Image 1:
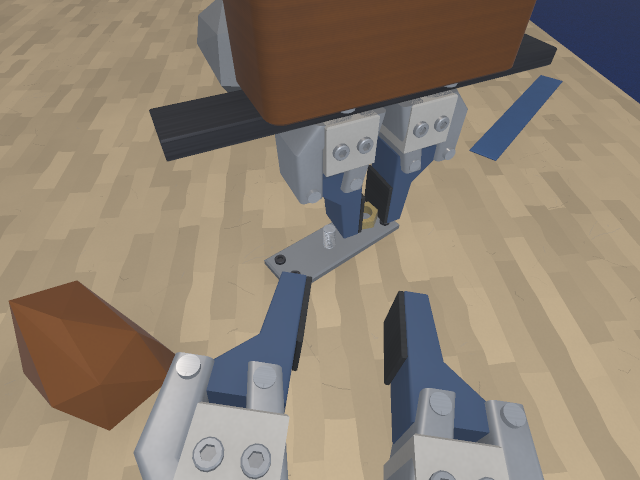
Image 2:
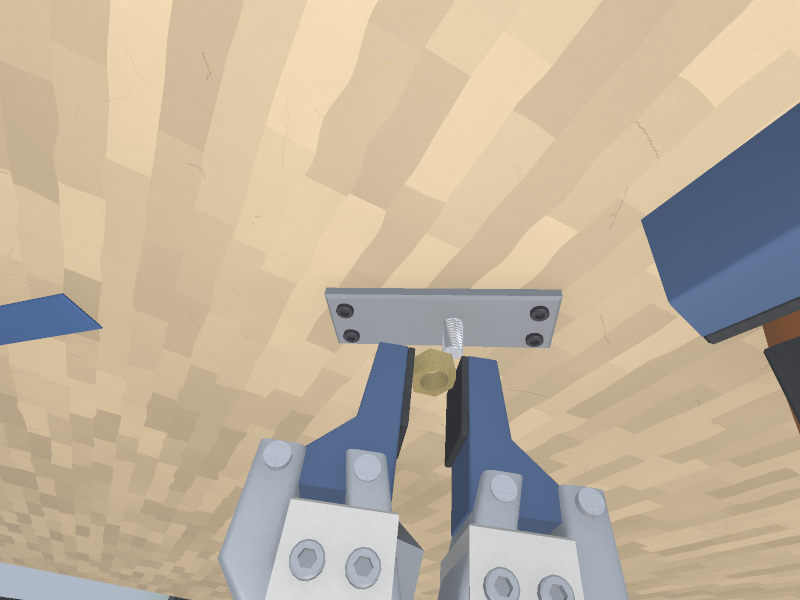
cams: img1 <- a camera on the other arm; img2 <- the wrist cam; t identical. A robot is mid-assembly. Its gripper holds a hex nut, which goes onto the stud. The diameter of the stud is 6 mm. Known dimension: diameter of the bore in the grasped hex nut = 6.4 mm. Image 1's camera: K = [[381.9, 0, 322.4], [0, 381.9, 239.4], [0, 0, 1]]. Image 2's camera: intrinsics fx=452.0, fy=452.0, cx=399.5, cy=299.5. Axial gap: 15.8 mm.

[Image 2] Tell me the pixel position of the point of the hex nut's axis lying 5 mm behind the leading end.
[434, 380]

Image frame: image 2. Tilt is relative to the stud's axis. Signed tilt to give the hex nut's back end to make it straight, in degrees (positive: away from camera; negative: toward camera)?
+6°

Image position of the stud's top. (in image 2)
[452, 353]

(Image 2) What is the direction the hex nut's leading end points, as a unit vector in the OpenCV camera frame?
[-0.09, -0.64, 0.76]

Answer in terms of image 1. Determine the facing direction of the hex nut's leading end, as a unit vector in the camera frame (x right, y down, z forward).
[0.09, 0.51, 0.85]

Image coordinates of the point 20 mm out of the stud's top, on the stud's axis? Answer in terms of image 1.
[330, 195]

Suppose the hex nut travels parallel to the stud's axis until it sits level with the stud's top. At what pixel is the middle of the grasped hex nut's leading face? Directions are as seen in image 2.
[434, 313]

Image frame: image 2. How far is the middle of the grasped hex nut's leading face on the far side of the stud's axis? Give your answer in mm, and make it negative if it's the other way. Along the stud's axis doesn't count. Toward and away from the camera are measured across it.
-16.5

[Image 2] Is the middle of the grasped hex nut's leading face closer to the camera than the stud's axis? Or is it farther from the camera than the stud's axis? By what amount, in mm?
closer, 16.5 mm

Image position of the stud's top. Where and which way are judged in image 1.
[329, 228]

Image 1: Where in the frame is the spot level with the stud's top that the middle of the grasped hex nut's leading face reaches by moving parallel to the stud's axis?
[361, 245]

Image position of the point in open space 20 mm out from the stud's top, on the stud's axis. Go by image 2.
[451, 417]

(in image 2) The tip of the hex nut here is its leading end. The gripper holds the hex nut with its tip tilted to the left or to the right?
The tip is tilted to the left.

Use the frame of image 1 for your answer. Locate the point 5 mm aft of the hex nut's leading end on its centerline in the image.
[364, 212]

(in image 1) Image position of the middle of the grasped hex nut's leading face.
[364, 219]

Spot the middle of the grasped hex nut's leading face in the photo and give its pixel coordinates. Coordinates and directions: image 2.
[430, 363]

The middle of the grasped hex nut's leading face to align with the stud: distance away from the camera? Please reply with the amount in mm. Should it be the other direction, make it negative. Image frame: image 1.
+9.0
